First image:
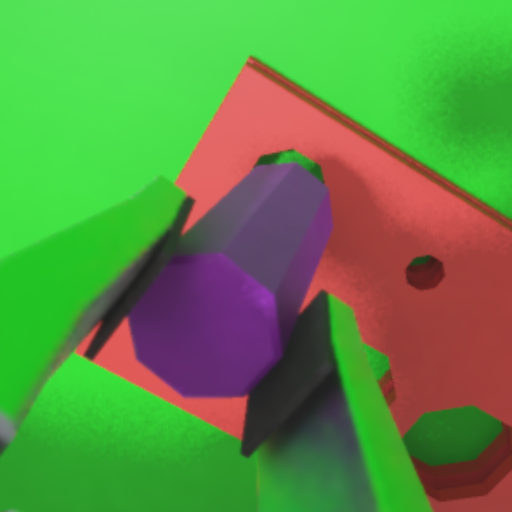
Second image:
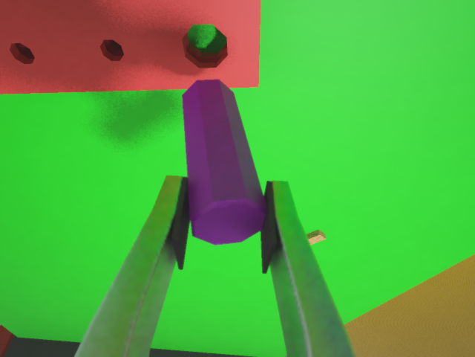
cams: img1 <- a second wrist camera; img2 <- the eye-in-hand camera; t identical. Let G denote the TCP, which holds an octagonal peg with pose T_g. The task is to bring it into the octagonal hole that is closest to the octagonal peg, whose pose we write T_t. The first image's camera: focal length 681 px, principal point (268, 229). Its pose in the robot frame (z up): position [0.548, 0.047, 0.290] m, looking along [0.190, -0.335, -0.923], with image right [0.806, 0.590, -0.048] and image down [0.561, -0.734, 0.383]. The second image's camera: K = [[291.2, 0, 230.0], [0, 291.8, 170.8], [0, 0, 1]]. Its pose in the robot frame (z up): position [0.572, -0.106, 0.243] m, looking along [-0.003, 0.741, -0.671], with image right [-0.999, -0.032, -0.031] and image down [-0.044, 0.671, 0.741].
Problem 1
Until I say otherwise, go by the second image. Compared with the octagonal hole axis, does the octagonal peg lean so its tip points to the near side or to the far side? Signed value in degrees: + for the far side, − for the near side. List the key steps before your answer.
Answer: Tip at (208, 101)
50 mm back along its center line: (219, 166)
If it were straight, that would be at (198, 168)
The difference has a component of 4.0 px to the near side
At about 1.57 px/mm, that's 4.0 / 1.57 = 2.5 mm
Its rear end leans asin(2.5 / 50) = 3° that way, so its tip points to the far side
Answer: 3

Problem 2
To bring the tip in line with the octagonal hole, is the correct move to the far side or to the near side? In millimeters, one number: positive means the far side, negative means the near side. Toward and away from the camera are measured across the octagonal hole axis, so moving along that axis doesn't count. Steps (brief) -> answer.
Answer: The second image: tip at (208, 101), octagonal hole at (205, 47)
The first image: tip at (283, 210), octagonal hole at (285, 189)
Let g be the gap along the axis, d the offset away from the second image's camera, and s the offset to the right in the second image
s ≈ 6.8 mm
In the second image it looks 26.5 mm out along the axis: 0.43 g + 0.9 d - 0.04 s = 26.5
In the first image it looks 6.1 mm out along the axis: 0.33 g - 0.69 d - 0.64 s = 6.1
Solving: g = 47.0 mm, d = 7.3 mm
Answer: -7.3

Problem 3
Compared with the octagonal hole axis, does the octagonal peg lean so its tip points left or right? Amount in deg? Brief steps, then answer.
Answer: Tip at (208, 101)
50 mm back along its center line: (219, 166)
If it were straight, that would be at (198, 168)
The difference has a component of 19.8 px right
At about 2.3 px/mm, that's 19.8 / 2.3 = 8.6 mm
Its rear end leans asin(8.6 / 50) = 10° that way, so its tip points left
Answer: 10° left
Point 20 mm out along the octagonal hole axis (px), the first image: (284, 209)
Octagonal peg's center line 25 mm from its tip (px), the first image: (265, 236)
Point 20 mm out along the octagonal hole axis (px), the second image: (202, 62)
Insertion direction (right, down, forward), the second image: [0.03, -0.74, 0.67]
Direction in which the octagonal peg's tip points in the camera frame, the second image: [-0.15, -0.72, 0.67]
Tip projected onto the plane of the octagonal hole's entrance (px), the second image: (213, 60)
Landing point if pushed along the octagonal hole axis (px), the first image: (287, 162)

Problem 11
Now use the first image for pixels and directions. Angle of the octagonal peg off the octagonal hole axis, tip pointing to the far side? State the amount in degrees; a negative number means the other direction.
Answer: 5

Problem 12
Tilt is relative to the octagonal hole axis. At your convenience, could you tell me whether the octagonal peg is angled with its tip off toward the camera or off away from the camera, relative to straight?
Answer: Away

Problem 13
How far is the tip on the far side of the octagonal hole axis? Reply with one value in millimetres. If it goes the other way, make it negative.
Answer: -9.9
